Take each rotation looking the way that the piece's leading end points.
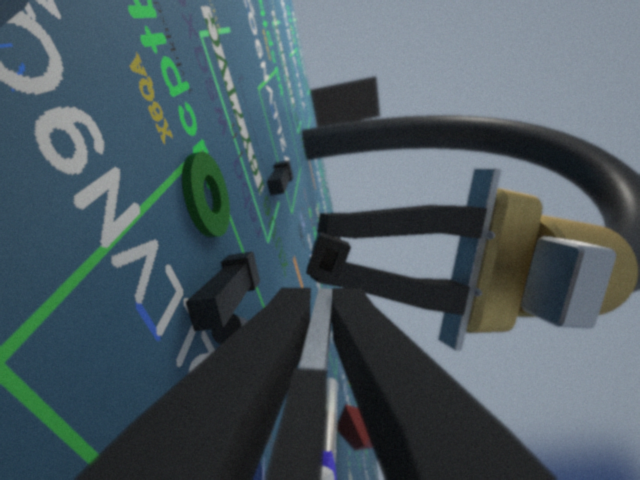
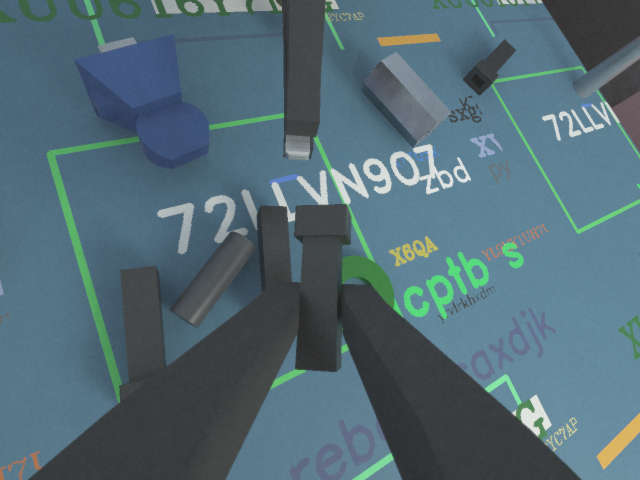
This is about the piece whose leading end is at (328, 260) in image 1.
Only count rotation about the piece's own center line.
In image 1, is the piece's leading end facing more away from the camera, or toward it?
toward
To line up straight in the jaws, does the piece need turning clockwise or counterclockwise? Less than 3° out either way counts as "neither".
clockwise
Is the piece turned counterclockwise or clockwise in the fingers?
counterclockwise
